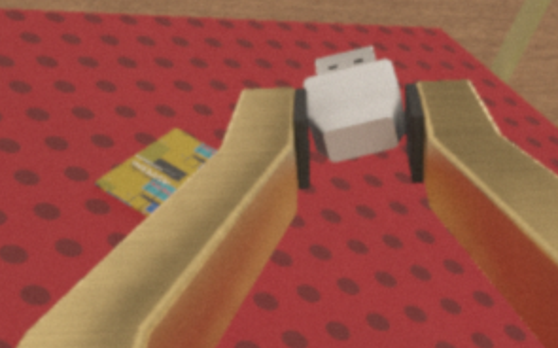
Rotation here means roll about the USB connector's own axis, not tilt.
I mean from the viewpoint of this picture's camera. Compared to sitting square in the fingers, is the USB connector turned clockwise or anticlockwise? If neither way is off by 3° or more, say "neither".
Anticlockwise
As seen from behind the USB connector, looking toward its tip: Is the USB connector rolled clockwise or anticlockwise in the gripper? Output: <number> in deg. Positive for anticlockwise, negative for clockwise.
11
